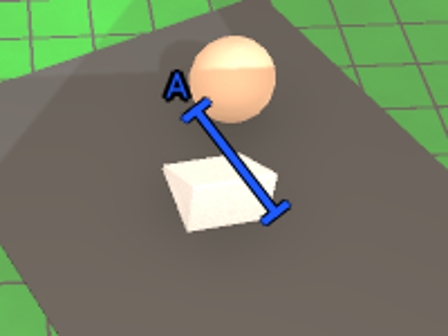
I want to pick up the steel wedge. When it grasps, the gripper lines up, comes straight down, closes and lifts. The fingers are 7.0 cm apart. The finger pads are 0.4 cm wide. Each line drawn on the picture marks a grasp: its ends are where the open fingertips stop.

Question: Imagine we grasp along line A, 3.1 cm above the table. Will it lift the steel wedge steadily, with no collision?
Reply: No.
